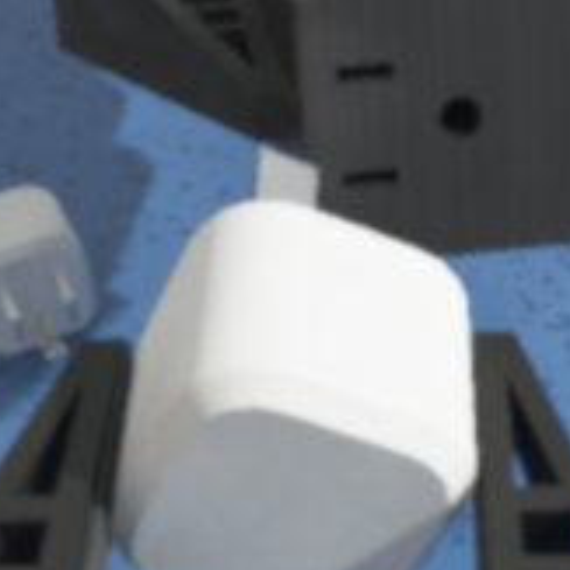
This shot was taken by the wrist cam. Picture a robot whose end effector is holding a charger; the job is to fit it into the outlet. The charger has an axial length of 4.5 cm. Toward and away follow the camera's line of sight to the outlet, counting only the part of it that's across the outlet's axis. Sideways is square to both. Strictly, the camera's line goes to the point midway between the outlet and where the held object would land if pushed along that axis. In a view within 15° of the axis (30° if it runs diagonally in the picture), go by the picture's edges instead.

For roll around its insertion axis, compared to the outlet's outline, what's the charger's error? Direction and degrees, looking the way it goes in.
Clockwise 27°
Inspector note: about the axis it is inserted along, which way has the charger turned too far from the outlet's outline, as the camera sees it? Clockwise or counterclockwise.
clockwise
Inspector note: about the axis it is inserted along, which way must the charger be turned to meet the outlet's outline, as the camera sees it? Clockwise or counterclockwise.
counterclockwise
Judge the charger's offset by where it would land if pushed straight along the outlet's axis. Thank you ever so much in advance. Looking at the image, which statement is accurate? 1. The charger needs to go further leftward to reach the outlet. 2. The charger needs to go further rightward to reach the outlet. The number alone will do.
2
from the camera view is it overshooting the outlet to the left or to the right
to the left
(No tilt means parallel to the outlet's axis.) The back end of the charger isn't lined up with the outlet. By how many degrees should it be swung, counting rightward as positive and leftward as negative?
+16°
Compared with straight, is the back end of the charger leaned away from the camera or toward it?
Away from the camera
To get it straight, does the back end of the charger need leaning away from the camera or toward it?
Toward the camera
